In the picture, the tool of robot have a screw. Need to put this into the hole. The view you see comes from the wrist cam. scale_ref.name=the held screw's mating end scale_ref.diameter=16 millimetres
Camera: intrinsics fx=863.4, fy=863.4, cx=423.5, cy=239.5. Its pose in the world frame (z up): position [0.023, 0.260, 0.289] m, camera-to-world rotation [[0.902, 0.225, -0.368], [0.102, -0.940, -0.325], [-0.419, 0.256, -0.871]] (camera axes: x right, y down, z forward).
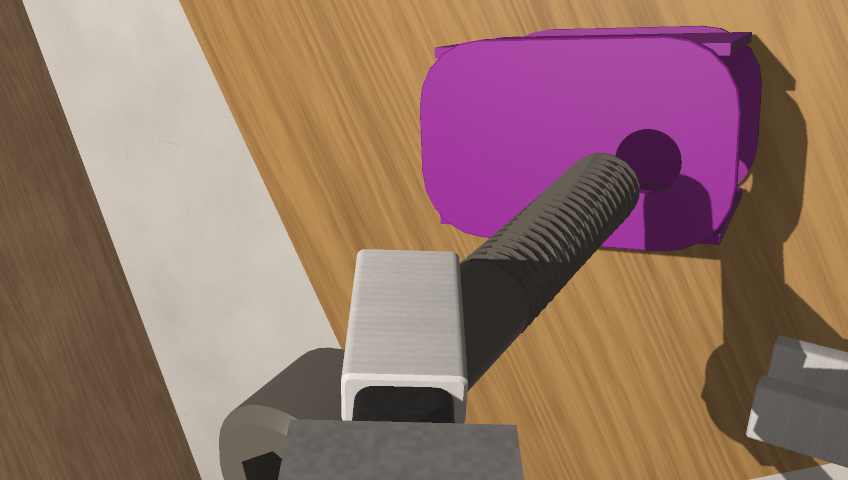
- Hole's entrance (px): (647, 161)
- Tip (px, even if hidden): (605, 186)
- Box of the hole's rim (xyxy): [615, 129, 681, 193]
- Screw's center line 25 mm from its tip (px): (556, 233)
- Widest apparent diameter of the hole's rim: 67 px
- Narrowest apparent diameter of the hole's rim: 65 px
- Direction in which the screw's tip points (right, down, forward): [0.53, -0.41, 0.74]
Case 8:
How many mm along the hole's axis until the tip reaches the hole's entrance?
Unclear when looking along the axis: probably 22 to 46 mm. A side view would help.
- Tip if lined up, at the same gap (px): (609, 197)
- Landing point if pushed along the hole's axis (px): (644, 152)
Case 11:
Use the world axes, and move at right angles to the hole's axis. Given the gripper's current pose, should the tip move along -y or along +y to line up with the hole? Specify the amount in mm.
2 mm -y
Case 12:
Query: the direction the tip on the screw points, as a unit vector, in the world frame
[0.11, 0.20, -0.97]
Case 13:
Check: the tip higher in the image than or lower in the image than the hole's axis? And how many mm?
2 mm higher
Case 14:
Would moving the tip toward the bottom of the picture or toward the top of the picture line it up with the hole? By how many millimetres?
2 mm down
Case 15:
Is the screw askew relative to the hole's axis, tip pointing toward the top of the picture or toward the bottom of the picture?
Up
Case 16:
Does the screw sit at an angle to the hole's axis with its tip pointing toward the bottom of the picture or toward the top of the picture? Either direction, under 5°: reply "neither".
Up
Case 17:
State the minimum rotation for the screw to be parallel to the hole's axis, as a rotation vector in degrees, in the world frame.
[-12, 7, 0]
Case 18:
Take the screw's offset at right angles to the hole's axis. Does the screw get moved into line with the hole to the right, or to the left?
right
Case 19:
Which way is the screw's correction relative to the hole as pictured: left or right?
Right
